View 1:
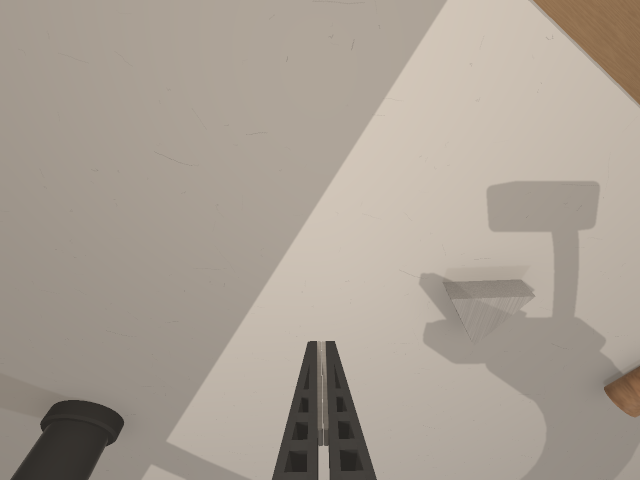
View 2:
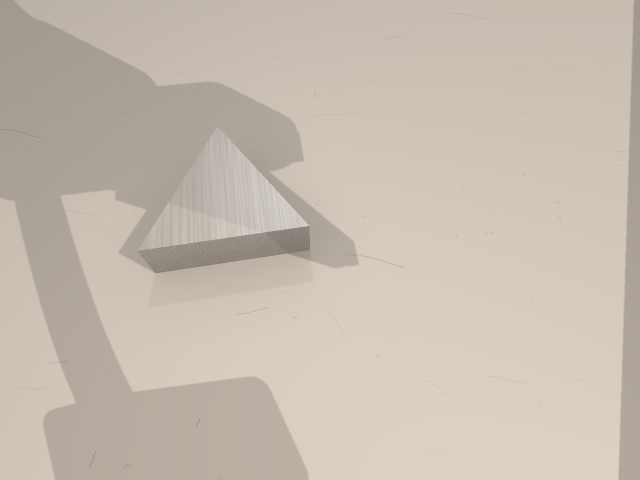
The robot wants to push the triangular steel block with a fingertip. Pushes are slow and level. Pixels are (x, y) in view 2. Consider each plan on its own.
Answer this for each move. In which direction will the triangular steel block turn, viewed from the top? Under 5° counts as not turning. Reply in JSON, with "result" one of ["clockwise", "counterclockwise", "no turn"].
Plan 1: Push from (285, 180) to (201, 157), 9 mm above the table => {"result": "counterclockwise"}
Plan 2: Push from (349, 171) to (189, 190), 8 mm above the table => {"result": "counterclockwise"}
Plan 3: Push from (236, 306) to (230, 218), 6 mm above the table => {"result": "no turn"}
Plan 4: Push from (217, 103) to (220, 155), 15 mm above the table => {"result": "no turn"}
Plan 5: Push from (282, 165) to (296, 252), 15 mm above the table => {"result": "clockwise"}
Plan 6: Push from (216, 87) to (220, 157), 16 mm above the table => {"result": "no turn"}
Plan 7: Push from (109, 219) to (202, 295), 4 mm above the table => {"result": "counterclockwise"}
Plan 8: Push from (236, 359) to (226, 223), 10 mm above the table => {"result": "no turn"}
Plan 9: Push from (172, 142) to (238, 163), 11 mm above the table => {"result": "clockwise"}
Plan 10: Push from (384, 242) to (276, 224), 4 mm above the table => {"result": "clockwise"}
